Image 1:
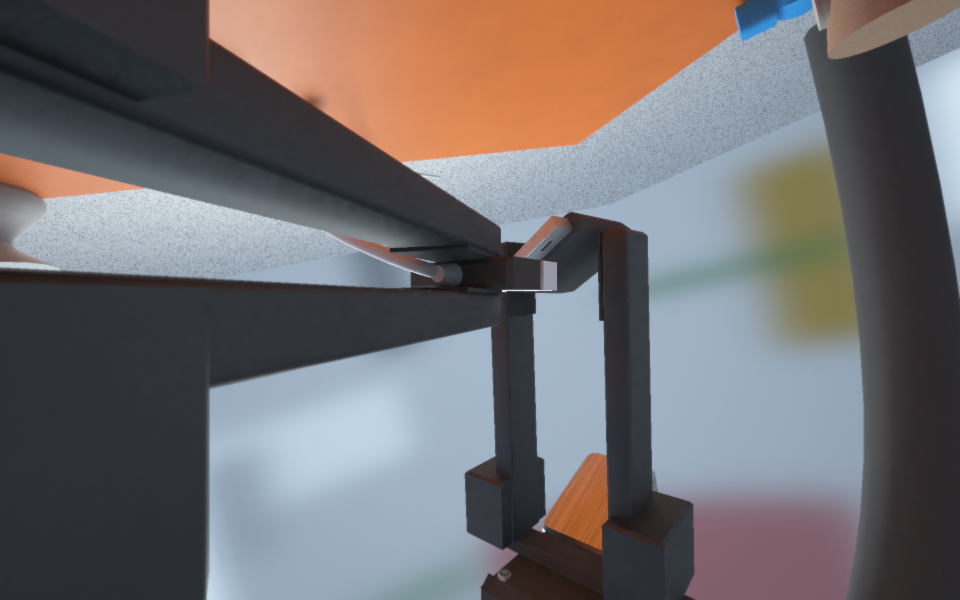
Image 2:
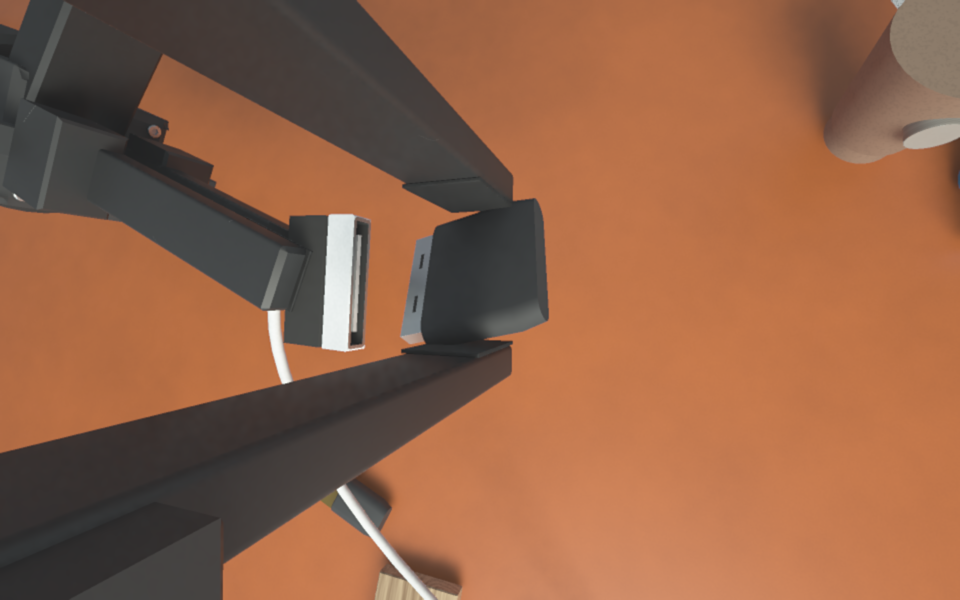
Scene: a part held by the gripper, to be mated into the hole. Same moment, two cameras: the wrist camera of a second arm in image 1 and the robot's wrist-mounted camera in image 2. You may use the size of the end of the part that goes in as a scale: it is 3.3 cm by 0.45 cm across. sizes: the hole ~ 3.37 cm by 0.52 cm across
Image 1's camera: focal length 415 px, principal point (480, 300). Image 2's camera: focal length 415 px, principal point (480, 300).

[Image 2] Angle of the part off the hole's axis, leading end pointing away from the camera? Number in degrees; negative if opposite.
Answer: 1
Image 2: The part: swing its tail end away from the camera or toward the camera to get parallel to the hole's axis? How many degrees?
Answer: 1° away
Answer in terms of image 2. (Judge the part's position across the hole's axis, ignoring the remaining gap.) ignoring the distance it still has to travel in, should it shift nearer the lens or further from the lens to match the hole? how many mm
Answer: nearer the lens, 9 mm
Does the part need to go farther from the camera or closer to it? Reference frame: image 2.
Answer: Closer to the camera, by 9 mm.
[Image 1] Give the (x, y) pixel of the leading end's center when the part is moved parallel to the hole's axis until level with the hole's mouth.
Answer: (503, 249)
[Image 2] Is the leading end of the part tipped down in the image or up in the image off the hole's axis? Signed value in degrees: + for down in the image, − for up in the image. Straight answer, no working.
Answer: 16
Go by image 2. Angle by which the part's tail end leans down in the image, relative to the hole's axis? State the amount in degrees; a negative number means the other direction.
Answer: -16
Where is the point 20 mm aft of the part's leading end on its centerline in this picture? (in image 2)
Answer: (475, 272)
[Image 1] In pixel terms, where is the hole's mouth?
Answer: (505, 278)
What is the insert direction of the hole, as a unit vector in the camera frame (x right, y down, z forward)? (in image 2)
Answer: [-0.92, -0.06, 0.38]
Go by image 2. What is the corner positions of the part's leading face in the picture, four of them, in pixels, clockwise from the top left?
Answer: (415, 240), (423, 249), (409, 344), (399, 336)
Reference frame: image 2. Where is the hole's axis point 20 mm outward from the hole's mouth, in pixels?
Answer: (423, 287)
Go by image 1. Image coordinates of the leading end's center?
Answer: (522, 253)
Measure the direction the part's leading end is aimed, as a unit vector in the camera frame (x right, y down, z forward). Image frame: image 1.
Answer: [-0.81, -0.02, -0.59]
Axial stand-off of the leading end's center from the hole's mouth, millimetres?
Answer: 11 mm
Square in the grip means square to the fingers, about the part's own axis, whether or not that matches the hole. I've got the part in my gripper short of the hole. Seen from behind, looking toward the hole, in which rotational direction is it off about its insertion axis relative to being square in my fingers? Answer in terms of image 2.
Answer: Clockwise
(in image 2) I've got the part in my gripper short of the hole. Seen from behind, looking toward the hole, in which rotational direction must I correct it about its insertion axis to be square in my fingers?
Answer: Counter-clockwise
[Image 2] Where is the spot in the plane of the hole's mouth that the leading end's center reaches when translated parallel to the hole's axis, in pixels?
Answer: (379, 286)
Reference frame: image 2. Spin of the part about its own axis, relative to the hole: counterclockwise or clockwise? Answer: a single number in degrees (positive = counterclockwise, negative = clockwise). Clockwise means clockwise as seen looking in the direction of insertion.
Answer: -31
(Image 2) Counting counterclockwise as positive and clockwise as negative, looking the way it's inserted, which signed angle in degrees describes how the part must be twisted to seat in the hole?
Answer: 31°
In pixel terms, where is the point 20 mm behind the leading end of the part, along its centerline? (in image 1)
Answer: (564, 257)
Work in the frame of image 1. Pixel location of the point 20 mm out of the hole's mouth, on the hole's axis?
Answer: (537, 280)
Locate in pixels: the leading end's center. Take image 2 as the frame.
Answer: (412, 289)
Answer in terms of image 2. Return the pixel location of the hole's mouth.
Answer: (359, 283)
